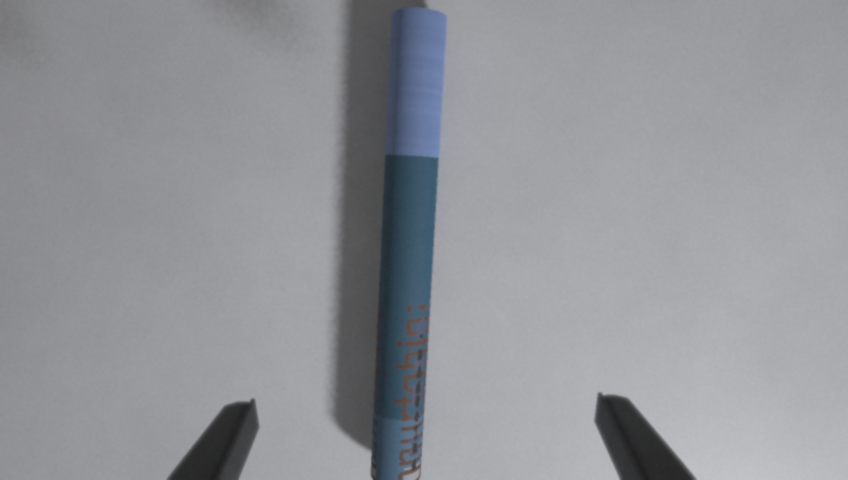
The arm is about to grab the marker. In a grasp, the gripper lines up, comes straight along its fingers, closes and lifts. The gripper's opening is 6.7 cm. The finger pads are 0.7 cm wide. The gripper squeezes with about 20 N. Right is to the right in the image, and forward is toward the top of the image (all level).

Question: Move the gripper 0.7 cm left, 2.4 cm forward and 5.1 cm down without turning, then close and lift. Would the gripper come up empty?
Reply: Yes

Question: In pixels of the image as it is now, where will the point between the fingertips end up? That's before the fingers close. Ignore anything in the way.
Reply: [402, 254]

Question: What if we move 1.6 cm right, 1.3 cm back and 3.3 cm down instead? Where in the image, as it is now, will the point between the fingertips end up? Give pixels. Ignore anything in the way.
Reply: [485, 402]

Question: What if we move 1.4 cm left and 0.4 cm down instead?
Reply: [358, 400]
